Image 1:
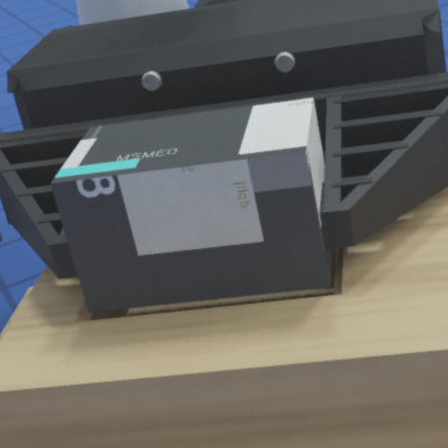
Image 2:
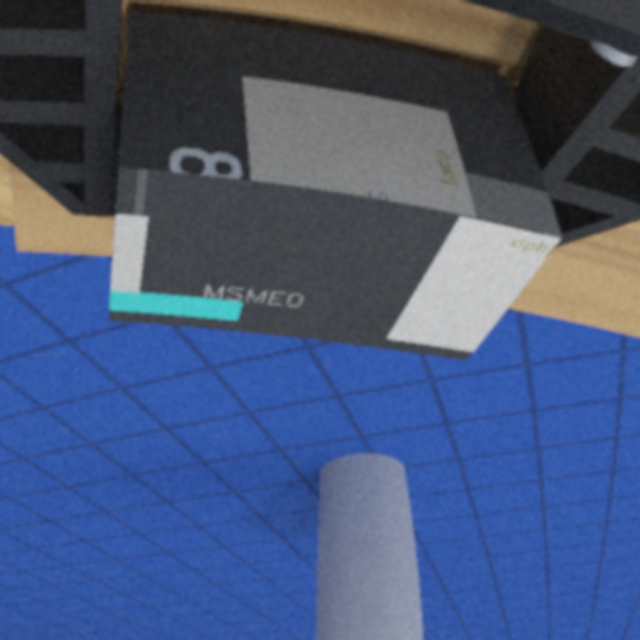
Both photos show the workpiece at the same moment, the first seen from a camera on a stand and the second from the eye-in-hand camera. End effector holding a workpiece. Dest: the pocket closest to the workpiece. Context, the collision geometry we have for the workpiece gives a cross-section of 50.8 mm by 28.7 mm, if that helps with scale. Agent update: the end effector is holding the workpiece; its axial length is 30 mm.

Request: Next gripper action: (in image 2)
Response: It's lined up and straight, so slide it straight in.
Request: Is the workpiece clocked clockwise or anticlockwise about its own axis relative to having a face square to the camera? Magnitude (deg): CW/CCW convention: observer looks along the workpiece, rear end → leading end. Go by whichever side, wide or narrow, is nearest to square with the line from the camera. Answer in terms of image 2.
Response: clockwise, 19°
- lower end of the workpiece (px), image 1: (217, 263)
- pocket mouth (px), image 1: (217, 265)
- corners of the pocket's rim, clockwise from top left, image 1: (120, 244), (336, 219), (332, 289), (86, 315)
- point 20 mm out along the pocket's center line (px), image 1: (198, 183)
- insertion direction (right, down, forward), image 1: [0.17, 0.91, 0.37]
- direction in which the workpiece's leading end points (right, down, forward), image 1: [0.17, 0.91, 0.37]
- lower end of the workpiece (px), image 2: (303, 112)
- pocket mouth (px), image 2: (303, 113)
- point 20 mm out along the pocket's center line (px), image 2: (316, 213)
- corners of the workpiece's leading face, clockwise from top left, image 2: (129, 11), (503, 74), (434, 204), (119, 163)
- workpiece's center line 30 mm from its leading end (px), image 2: (324, 273)
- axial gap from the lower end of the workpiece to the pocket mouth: 0.2 mm
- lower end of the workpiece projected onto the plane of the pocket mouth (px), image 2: (303, 112)
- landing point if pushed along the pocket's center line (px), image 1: (217, 264)
